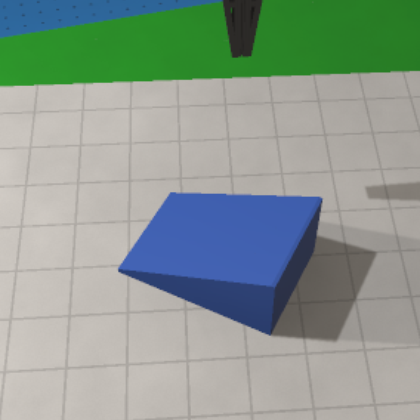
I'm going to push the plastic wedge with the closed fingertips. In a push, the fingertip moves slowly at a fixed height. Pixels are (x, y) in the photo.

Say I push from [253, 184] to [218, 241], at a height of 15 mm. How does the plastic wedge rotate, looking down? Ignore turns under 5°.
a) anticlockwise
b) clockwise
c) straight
a
